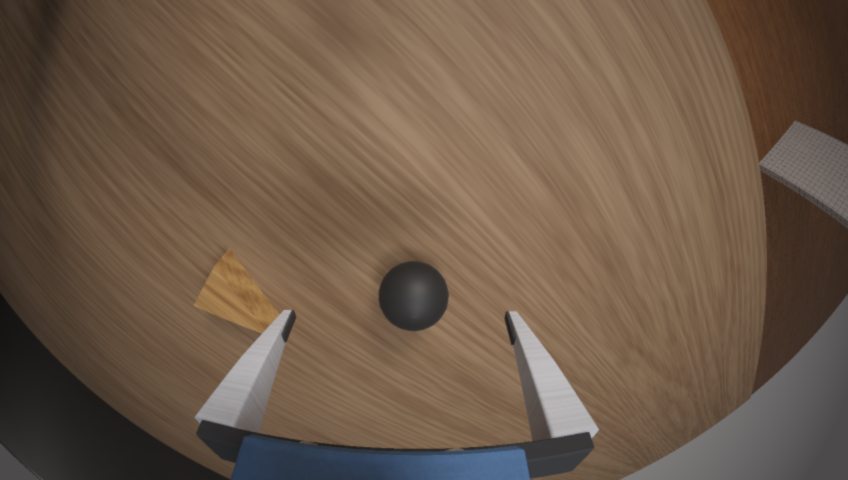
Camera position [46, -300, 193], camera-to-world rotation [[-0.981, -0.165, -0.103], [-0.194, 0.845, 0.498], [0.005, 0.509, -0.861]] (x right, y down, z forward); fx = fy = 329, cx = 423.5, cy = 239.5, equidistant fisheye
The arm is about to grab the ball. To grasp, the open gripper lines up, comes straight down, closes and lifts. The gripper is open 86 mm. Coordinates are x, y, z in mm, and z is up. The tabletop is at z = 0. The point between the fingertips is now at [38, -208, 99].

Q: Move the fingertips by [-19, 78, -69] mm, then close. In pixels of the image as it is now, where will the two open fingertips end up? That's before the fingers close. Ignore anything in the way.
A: [353, 328] and [473, 329]

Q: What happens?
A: The fingers miss it, and close on air.

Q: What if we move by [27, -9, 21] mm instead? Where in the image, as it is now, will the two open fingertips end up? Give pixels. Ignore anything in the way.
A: [213, 319] and [449, 330]

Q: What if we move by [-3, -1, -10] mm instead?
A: [307, 297] and [506, 298]
